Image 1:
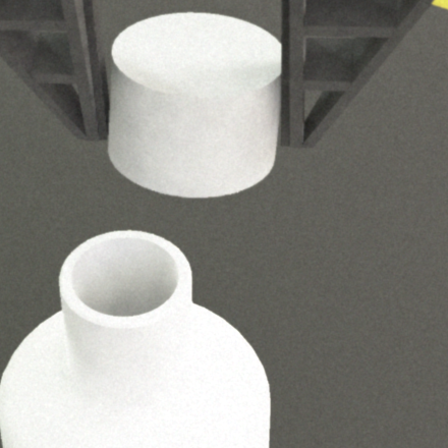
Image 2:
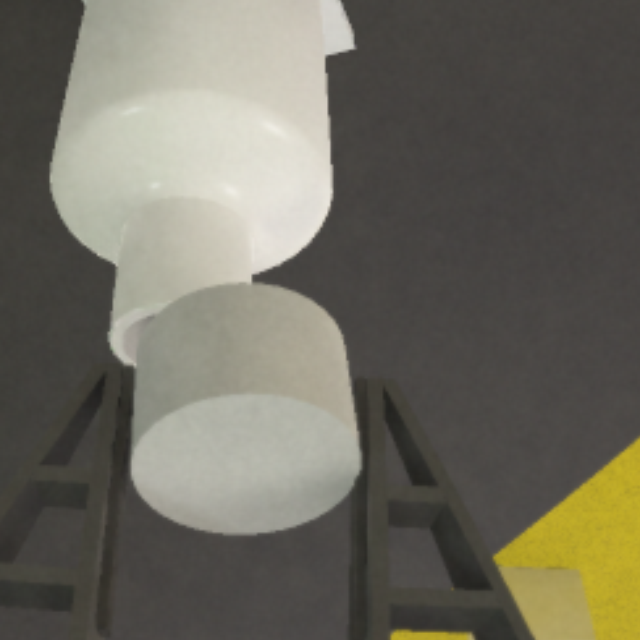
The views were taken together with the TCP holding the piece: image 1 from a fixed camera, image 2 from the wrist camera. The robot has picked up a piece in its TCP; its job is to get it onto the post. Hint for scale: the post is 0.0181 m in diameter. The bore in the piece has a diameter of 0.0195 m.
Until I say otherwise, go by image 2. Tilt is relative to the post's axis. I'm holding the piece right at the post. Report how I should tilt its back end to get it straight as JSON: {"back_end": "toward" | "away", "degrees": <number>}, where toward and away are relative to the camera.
{"back_end": "away", "degrees": 11}
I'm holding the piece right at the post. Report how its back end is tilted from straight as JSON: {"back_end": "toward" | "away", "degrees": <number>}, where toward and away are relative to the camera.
{"back_end": "toward", "degrees": 11}
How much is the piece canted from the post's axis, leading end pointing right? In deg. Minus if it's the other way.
-3
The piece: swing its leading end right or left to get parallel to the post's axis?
Right
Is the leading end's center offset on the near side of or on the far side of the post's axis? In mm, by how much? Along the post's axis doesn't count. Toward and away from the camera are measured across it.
Near side, 14.3 mm
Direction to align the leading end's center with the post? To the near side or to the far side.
Far side
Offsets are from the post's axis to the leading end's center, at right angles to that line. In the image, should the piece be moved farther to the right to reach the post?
No
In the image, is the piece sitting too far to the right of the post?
Yes
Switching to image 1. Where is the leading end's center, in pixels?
[190, 152]
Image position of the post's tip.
[124, 276]
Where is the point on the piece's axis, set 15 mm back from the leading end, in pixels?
[198, 56]
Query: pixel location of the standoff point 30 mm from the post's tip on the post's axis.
[115, 112]
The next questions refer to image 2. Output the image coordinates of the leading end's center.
[240, 358]
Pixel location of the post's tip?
[179, 346]
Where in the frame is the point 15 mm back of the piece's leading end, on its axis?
[246, 467]
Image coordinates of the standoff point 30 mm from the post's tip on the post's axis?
[164, 567]
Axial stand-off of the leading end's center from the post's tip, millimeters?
10.7 mm
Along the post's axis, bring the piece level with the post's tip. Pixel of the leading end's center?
[243, 281]
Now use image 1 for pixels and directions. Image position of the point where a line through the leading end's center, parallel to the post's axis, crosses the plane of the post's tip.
[191, 207]
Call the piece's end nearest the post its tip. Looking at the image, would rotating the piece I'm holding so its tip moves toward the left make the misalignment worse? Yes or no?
Yes
